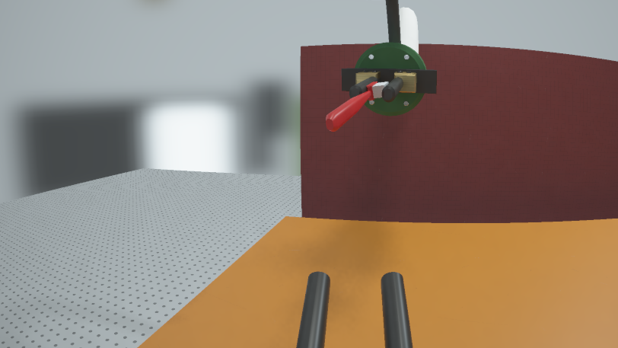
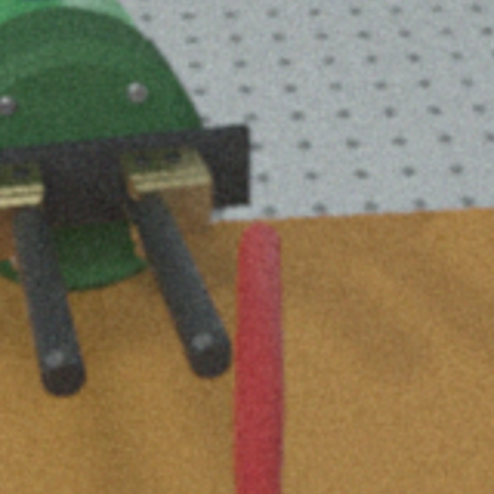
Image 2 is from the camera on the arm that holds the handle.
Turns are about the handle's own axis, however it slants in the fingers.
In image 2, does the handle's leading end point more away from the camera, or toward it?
Away
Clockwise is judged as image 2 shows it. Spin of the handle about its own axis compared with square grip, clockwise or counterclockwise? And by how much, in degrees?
Clockwise, 8 degrees
